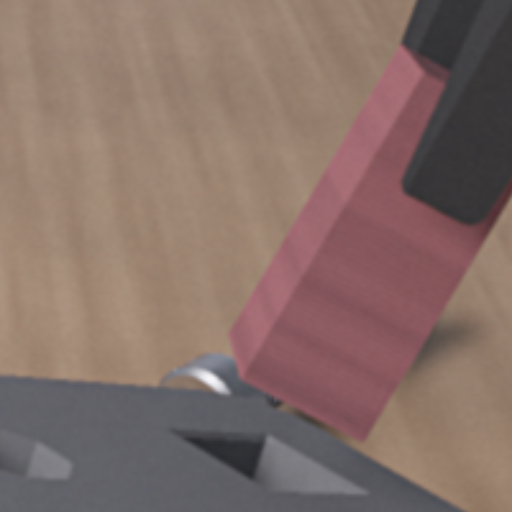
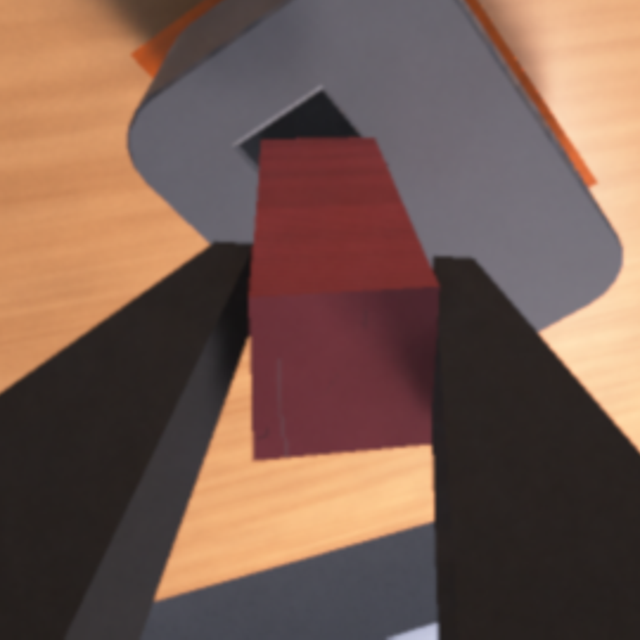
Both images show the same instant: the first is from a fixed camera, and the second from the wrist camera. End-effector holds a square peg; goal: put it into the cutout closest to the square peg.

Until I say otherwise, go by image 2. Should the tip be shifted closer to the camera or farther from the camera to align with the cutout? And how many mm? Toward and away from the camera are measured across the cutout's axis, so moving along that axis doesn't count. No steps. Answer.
0.3 mm closer
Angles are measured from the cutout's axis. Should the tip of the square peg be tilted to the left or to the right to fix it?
The tip should be tilted to the right.
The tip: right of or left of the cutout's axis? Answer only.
right
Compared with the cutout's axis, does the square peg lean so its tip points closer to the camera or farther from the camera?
farther
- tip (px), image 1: [294, 387]
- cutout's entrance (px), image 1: [268, 461]
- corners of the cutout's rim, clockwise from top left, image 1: [173, 431], [267, 436], [362, 491], [269, 488]
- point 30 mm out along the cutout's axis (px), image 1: [359, 197]
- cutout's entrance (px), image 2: [311, 155]
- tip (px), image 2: [318, 191]
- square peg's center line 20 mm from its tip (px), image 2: [329, 267]
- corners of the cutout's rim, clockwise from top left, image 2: [237, 146], [321, 90], [383, 164], [301, 215]
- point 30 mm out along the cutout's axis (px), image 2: [304, 306]
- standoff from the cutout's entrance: 8.7 mm
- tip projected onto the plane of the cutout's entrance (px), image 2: [319, 157]
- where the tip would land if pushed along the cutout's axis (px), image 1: [267, 464]
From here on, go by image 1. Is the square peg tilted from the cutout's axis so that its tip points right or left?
left
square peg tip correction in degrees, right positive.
12
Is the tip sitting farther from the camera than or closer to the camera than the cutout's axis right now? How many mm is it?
1.2 mm closer
